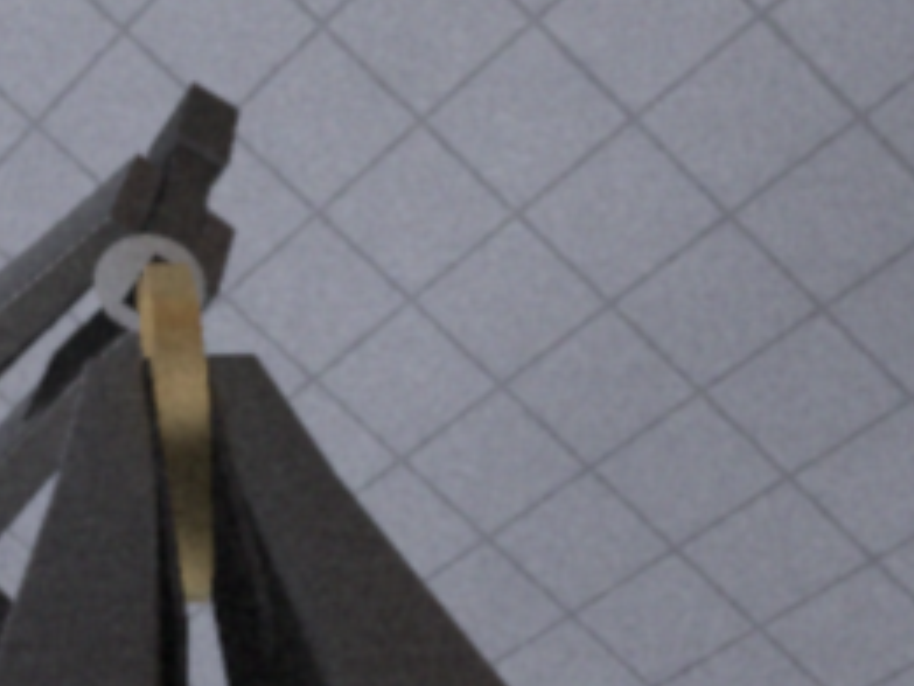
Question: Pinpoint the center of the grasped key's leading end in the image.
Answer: (149, 290)

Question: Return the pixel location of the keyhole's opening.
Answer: (149, 285)

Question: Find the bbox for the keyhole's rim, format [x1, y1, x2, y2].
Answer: [120, 252, 179, 316]

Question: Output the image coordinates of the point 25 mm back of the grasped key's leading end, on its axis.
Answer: (161, 357)

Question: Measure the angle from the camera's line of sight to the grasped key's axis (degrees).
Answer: 16.3

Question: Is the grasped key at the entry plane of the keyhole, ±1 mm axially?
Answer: yes

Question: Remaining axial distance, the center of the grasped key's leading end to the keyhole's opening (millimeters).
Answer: 0.7 mm

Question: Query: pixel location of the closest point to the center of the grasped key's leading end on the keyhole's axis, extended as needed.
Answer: (148, 287)

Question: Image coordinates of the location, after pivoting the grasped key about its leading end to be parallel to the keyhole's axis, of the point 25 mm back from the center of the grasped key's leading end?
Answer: (116, 405)

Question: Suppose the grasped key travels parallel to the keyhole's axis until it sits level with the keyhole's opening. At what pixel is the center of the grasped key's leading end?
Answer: (149, 287)

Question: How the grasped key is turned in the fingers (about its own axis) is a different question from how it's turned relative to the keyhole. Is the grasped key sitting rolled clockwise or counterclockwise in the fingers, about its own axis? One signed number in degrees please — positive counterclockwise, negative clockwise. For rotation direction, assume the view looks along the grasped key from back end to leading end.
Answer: 0.0

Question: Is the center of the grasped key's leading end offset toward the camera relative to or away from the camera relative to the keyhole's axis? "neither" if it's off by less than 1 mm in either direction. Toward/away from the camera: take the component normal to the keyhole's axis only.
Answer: neither

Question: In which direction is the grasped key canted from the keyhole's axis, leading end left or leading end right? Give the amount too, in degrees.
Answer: 7.0° left

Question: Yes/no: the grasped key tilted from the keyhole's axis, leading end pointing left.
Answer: yes

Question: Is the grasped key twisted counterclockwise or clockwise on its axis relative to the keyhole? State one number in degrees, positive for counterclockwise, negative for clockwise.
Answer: 32.6

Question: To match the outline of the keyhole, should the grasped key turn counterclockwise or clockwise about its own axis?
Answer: clockwise

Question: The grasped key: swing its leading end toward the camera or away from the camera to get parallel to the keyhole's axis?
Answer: toward

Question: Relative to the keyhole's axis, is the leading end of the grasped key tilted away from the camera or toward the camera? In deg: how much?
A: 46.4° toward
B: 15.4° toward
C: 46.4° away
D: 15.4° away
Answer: D

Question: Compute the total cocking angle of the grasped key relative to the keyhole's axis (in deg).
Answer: 16.9
